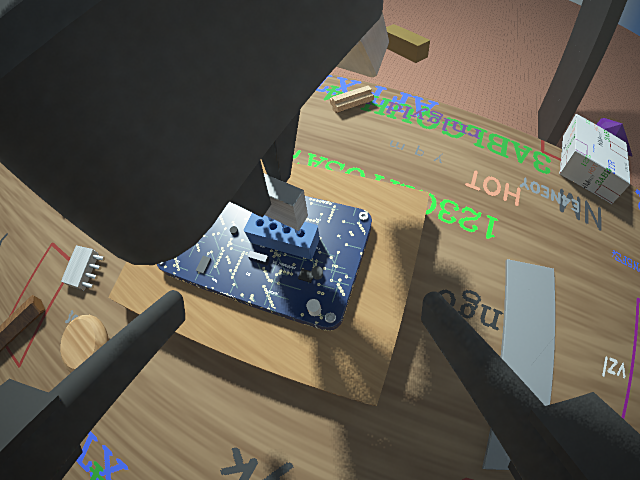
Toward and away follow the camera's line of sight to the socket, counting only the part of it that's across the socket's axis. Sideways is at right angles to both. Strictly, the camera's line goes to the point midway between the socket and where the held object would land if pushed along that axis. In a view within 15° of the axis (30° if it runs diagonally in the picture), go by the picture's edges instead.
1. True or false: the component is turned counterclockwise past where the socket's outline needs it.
False

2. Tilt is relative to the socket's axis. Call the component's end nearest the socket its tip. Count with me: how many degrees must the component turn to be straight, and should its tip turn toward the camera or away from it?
4 degrees, toward the camera.
